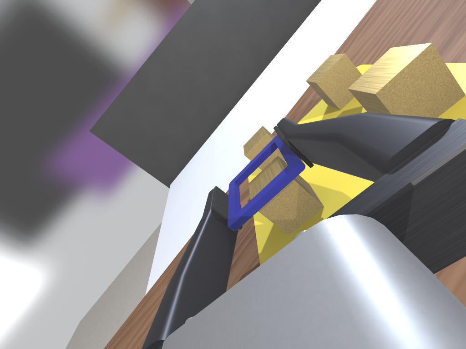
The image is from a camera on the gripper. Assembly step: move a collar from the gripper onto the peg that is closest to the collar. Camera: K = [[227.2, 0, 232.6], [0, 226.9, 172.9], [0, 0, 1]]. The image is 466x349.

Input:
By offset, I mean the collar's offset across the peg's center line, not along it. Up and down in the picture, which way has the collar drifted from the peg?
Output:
Down
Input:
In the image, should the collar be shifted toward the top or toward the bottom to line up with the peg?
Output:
Toward the top
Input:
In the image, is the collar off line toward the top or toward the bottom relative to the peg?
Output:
Toward the bottom
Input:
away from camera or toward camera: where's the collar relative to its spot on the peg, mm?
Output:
toward camera, 2.2 mm
